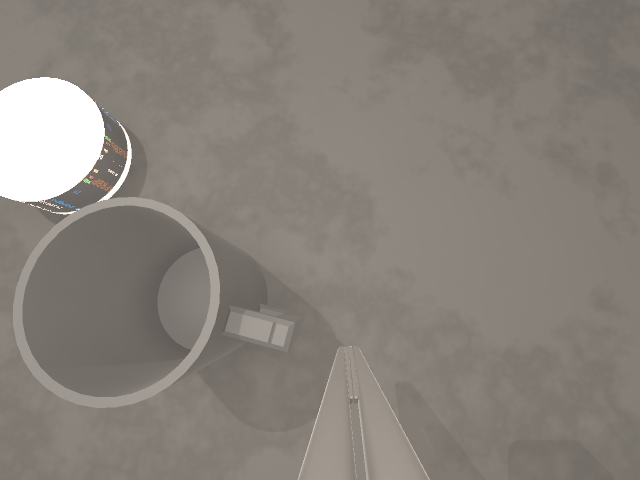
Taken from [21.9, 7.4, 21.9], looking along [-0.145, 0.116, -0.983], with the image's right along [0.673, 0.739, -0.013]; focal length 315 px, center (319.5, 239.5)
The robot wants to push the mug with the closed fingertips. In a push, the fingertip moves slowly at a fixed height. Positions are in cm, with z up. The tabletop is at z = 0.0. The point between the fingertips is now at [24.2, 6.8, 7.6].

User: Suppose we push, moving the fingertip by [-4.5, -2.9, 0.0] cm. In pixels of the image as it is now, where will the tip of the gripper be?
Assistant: [230, 316]

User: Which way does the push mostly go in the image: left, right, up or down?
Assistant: left

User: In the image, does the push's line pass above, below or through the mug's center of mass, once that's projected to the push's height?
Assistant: Through it

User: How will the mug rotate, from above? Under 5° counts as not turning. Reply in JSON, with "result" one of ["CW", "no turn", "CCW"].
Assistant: {"result": "no turn"}
